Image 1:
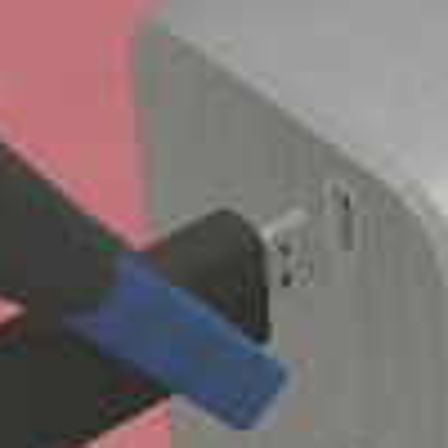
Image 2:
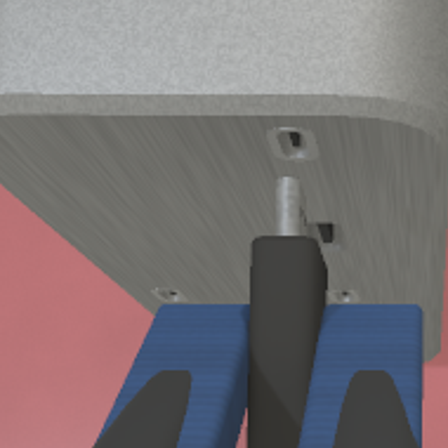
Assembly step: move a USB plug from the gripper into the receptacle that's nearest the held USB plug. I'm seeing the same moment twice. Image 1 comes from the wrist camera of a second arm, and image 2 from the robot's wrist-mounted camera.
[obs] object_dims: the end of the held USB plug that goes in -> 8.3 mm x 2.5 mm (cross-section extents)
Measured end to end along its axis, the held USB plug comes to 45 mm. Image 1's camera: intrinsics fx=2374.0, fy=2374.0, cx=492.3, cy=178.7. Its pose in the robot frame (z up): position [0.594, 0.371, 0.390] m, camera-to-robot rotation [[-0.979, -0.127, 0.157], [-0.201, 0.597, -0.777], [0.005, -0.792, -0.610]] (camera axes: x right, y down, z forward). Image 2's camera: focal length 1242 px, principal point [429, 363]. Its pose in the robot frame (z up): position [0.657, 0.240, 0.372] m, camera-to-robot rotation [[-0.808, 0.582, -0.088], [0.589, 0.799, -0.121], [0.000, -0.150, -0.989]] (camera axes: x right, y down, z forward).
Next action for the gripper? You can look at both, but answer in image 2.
It's lined up and straight, so push it straight in.
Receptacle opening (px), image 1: [342, 223]
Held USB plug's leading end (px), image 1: [305, 243]
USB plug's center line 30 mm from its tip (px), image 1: [42, 385]
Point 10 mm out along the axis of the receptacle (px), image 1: [260, 267]
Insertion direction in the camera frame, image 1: [0.74, -0.41, 0.53]
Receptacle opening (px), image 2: [293, 144]
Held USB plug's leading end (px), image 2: [291, 186]
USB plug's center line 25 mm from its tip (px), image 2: [287, 423]
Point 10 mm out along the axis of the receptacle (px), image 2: [291, 237]
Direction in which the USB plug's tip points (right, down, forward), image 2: [0.00, -0.99, 0.15]
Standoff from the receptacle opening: 5 mm
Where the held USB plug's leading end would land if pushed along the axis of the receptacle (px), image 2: [292, 145]
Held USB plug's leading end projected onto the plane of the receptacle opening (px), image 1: [342, 223]
